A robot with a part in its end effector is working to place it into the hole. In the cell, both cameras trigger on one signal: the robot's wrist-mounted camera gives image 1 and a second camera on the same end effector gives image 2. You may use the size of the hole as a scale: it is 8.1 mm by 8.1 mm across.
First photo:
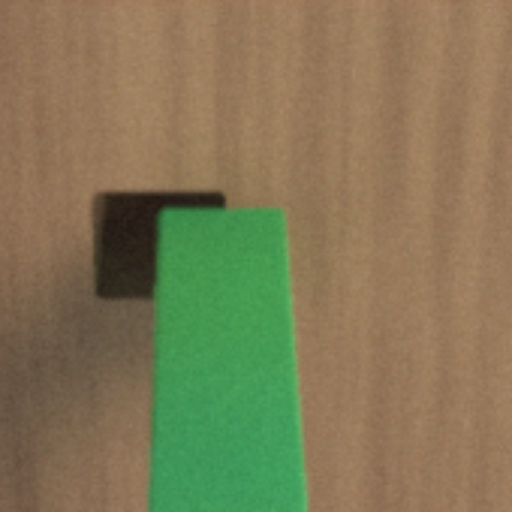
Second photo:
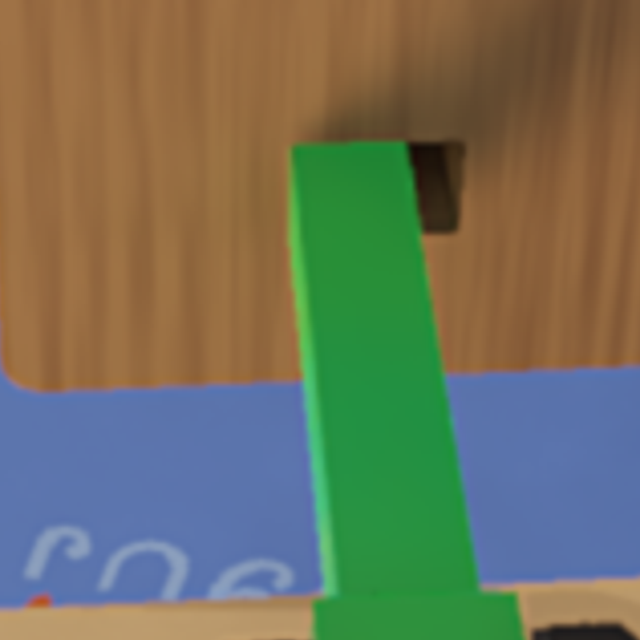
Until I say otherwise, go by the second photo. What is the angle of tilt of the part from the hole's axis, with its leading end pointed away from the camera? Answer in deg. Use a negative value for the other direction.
-0.6
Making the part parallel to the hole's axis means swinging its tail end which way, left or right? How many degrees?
0.9 deg right
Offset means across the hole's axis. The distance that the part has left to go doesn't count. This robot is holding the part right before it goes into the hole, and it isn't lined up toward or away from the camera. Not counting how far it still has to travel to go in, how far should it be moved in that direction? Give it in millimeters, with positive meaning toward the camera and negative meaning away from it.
-1.4 mm
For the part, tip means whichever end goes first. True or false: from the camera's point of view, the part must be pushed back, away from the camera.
True
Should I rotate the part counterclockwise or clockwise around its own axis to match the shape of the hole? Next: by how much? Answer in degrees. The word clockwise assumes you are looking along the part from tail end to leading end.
0.0 deg
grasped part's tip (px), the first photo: [222, 258]
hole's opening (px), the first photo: [159, 246]
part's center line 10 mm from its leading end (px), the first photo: [224, 387]
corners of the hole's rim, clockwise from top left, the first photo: [91, 191], [225, 190], [225, 298], [95, 299]
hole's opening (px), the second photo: [402, 189]
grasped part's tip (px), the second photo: [346, 185]
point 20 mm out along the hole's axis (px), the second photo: [445, 414]
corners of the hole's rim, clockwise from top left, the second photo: [344, 144], [466, 139], [459, 233], [340, 238]
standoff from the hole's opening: 0.2 mm
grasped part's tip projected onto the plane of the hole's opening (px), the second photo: [346, 183]
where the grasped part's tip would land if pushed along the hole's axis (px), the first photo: [222, 255]
